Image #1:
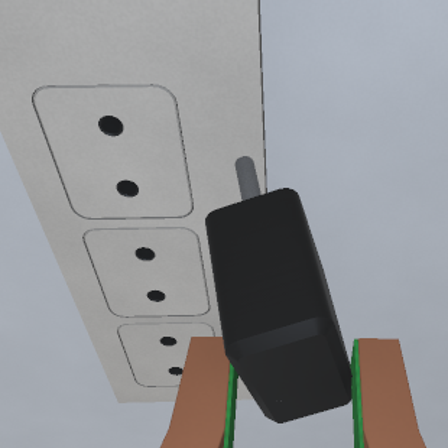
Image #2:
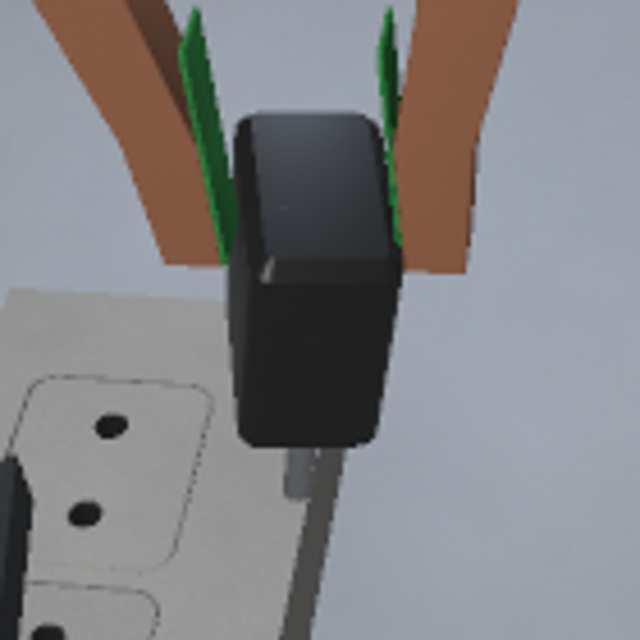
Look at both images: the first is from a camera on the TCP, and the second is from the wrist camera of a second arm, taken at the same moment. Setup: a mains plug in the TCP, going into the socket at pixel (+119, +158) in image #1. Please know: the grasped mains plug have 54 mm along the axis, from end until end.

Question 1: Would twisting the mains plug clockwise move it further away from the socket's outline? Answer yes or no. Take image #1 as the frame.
No
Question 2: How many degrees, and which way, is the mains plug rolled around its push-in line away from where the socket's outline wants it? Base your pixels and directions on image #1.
14° counterclockwise.
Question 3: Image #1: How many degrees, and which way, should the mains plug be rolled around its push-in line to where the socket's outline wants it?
14° clockwise.
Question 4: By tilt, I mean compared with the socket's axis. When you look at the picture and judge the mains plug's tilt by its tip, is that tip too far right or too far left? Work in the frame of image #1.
The tip is too far left.
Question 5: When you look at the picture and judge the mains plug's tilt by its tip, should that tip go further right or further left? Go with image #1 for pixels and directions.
The tip should go further right.
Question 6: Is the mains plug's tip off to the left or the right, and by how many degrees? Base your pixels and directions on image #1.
The left, 9°
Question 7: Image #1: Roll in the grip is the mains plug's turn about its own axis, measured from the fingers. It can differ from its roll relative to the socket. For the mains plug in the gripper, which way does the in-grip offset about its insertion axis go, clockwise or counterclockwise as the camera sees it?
counterclockwise
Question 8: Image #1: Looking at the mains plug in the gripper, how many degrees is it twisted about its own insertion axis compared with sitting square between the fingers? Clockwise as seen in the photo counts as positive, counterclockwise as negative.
-14°
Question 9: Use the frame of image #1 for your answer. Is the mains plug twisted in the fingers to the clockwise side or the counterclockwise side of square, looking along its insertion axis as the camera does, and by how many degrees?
the counterclockwise side, 14 degrees
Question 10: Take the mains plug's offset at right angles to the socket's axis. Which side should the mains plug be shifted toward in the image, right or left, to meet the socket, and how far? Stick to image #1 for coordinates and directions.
Left, 33.0 mm
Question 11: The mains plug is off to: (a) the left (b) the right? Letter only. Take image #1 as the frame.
b
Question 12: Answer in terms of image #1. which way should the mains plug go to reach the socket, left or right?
left
